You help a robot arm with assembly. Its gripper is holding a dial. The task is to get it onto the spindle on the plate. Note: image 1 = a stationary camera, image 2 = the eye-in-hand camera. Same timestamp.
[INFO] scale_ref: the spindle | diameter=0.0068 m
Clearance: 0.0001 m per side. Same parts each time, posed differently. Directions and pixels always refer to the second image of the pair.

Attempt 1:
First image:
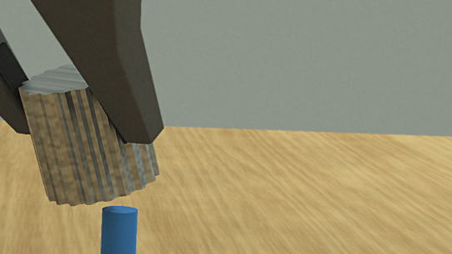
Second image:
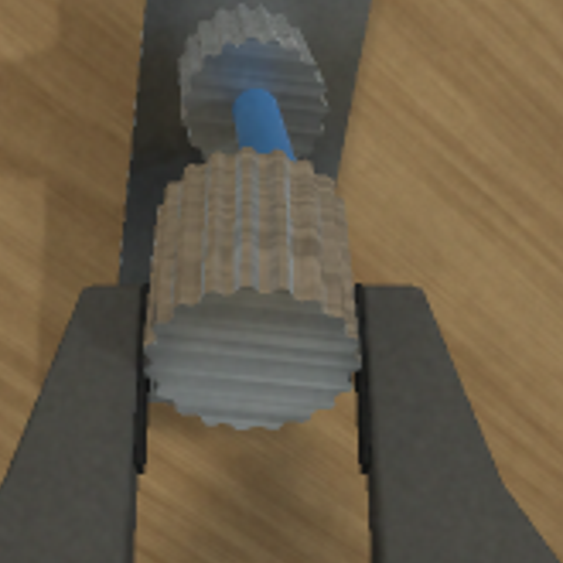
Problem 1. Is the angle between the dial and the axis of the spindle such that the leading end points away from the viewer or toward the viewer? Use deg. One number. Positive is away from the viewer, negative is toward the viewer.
-15

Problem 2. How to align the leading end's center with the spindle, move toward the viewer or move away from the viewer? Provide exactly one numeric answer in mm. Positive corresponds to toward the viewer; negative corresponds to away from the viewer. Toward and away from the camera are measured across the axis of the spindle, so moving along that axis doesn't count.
0.6

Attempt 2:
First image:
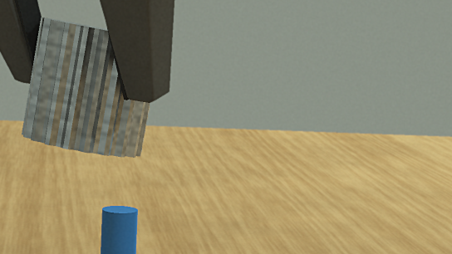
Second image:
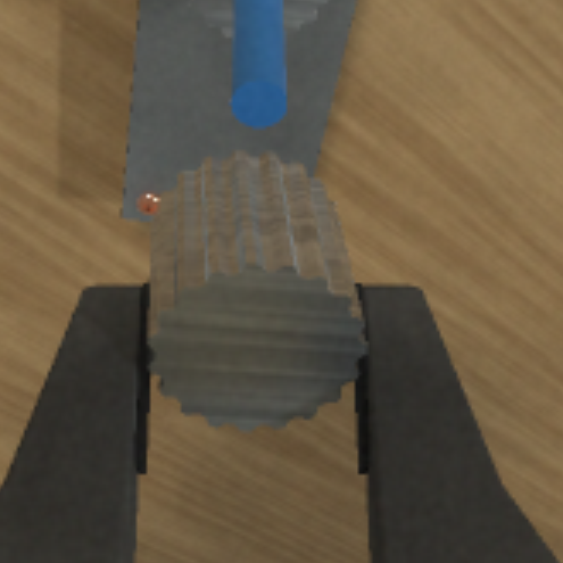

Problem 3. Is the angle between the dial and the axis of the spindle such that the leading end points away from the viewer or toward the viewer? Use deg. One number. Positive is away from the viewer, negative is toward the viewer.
7

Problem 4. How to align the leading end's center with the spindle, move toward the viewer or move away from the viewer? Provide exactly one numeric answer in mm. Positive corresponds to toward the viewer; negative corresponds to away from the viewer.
9.0

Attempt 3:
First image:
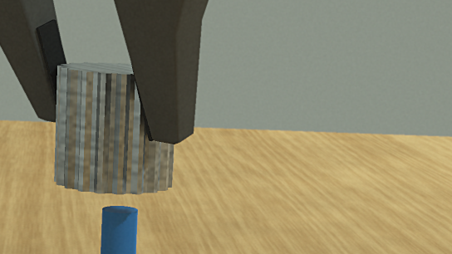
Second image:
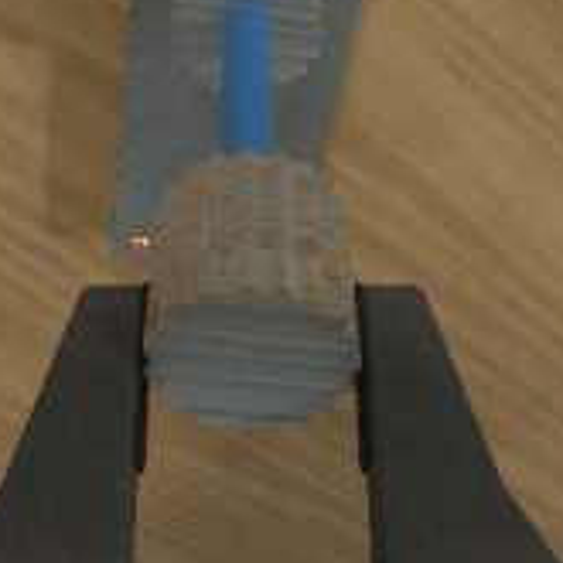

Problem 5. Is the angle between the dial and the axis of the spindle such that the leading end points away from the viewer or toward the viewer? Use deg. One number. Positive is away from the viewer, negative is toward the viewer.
0

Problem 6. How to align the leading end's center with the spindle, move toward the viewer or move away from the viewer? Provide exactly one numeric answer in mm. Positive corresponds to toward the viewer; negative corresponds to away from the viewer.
2.8
